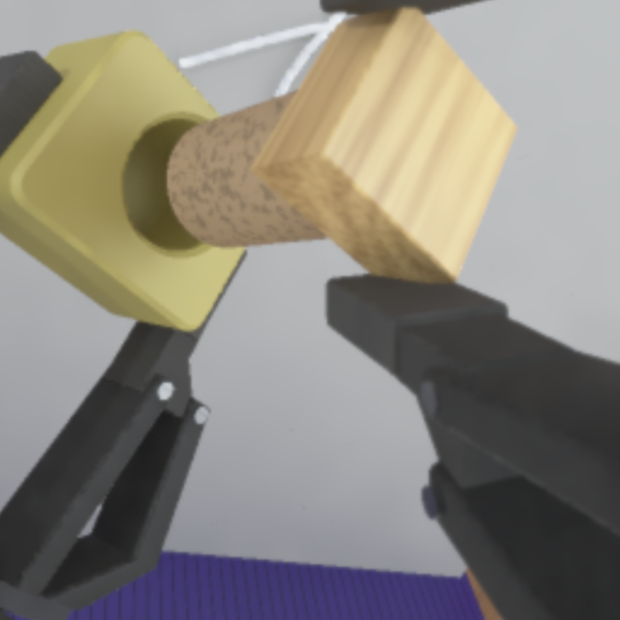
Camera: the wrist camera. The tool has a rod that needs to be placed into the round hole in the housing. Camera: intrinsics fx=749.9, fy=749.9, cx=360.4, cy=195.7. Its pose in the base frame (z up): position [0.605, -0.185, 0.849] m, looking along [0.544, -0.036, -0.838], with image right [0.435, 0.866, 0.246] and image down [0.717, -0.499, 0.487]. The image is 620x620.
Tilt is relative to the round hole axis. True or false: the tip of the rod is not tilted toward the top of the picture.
True
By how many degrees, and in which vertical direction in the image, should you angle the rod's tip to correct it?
7.1° up
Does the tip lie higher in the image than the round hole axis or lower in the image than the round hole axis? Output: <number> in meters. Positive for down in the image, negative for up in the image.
-0.0003
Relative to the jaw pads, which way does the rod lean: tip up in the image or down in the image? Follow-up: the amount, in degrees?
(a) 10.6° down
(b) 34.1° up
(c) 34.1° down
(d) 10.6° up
a
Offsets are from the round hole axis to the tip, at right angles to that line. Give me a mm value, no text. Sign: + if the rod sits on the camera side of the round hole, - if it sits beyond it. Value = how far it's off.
-3.2
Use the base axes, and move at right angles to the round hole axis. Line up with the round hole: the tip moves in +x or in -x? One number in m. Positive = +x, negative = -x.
-0.0020
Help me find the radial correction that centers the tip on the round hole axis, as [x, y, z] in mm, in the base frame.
[-2.0, -1.8, 1.7]
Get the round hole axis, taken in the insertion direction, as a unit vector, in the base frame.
[0.00, -0.68, -0.74]
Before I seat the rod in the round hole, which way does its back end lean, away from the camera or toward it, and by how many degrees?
Toward the camera, by 8.7 degrees.
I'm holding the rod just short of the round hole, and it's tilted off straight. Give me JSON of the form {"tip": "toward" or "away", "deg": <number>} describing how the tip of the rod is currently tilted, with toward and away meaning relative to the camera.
{"tip": "away", "deg": 8.7}
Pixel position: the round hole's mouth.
[185, 185]
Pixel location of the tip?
[222, 184]
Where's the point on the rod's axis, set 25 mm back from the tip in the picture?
[280, 171]
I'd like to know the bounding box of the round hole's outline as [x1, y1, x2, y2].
[127, 118, 236, 251]
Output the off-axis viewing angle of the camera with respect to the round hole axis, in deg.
36.9
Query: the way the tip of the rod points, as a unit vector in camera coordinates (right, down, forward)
[-0.66, 0.10, 0.75]
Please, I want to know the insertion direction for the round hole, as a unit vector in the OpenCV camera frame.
[-0.77, -0.02, 0.64]
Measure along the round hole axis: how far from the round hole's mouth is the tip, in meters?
0.0103 m
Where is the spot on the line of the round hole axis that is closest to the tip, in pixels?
[211, 185]
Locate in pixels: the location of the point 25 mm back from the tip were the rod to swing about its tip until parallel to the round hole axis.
[293, 185]
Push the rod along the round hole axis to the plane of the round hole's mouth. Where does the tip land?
[195, 184]
